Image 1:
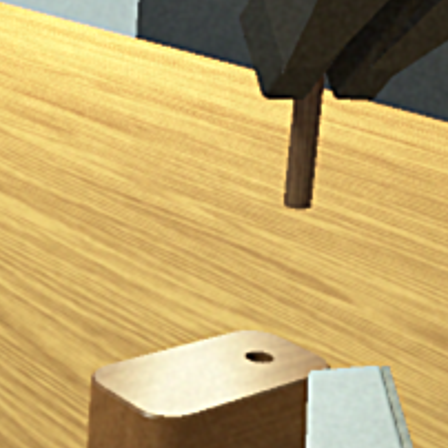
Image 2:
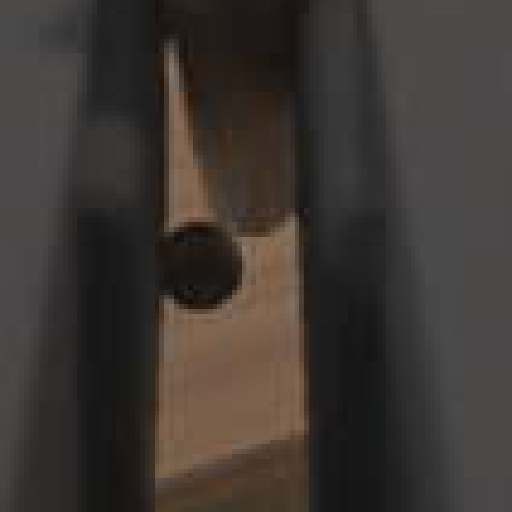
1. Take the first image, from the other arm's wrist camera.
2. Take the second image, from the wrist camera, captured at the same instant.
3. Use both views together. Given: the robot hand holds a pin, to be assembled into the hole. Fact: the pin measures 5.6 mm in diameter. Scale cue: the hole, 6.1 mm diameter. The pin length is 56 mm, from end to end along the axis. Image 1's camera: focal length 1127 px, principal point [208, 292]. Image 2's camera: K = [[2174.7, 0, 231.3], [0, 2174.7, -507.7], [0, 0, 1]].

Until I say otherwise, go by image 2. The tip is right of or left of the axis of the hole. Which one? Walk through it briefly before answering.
Tip at [251, 186], hole at [199, 265]
Gap along the axis ≈ 33.4 mm
Pushed straight in, it lands at [247, 299]
Its miss has a component of 48.4 px right
Scale that way ≈ 14.31 px/mm
Offset = 48.4 / 14.31 = 3.4 mm
Answer: right
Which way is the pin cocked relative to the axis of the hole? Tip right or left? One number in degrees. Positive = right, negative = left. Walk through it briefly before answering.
Tip at [251, 186]
30 mm back along its center line: [234, 41]
If it were straight, that would be at [256, 28]
The difference has a component of 22.5 px left
At about 22.49 px/mm, that's 22.5 / 22.49 = 1.0 mm
Its back end leans asin(1.0 / 30) = 2° that way, so its tip points right
Answer: 2
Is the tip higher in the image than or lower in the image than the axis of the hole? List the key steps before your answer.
Tip at [251, 186], hole at [199, 265]
Gap along the axis ≈ 33.4 mm
Pushed straight in, it lands at [247, 299]
Its miss has a component of 33.2 px down in the image
Scale that way ≈ 14.96 px/mm
Offset = 33.2 / 14.96 = 2.2 mm
Answer: lower
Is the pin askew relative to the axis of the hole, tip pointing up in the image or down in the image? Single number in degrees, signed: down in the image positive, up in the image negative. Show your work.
Tip at [251, 186]
30 mm back along its center line: [234, 41]
If it were straight, that would be at [256, 28]
The difference has a component of 12.9 px down in the image
At about 22.21 px/mm, that's 12.9 / 22.21 = 0.6 mm
Its back end leans asin(0.6 / 30) = 1° that way, so its tip points up in the image
Answer: -1
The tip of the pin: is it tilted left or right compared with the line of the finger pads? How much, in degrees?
right, 2 degrees
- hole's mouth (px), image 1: [259, 357]
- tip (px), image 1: [297, 205]
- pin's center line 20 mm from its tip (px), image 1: [307, 104]
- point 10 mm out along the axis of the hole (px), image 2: [197, 235]
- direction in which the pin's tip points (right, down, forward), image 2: [0.03, 0.49, 0.87]
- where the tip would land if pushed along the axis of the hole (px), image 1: [278, 359]
